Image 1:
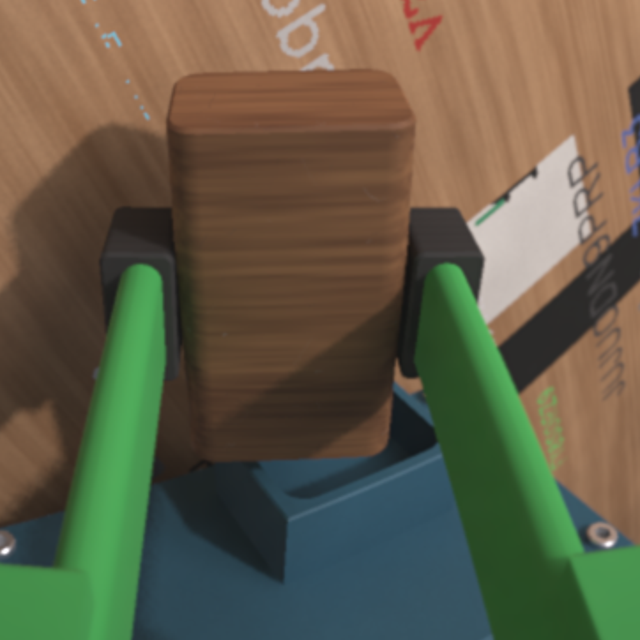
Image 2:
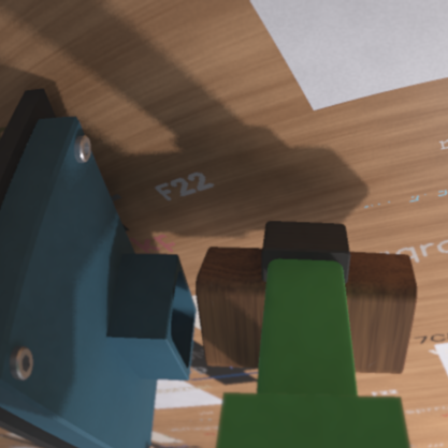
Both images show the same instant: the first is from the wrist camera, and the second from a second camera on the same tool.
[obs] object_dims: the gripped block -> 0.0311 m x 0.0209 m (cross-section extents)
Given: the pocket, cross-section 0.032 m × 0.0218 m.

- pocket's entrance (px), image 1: [340, 436]
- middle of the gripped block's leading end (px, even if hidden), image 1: [288, 416]
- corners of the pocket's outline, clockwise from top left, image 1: [231, 428], [379, 377], [449, 440], [293, 506]
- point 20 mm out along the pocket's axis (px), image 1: [349, 345]
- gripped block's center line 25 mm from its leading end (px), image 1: [289, 294]
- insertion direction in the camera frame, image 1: [0.00, 0.93, 0.37]
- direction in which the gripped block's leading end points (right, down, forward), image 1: [0.03, 0.90, 0.42]
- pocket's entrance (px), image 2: [183, 322]
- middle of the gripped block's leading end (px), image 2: [207, 306]
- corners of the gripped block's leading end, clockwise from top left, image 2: [209, 243], [218, 325], [206, 368], [194, 282]
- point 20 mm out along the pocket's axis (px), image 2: [248, 324]
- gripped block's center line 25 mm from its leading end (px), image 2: [295, 310]
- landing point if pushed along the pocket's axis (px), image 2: [177, 305]
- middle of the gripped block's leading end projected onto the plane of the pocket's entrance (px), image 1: [286, 455]
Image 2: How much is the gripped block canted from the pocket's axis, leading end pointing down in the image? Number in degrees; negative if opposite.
-1
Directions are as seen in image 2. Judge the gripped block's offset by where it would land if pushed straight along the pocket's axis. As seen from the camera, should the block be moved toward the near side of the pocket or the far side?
far
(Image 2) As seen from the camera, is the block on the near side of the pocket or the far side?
near
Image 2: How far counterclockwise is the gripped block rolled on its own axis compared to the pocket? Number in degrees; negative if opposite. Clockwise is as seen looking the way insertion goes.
-27
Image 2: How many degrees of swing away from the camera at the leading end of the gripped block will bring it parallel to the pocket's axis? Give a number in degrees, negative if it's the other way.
-4
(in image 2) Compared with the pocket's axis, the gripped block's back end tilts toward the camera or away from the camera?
toward
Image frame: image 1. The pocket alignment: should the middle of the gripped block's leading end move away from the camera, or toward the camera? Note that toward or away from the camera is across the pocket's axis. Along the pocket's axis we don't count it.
away
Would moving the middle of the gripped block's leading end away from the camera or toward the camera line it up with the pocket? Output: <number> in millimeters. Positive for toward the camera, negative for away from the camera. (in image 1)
-6.0
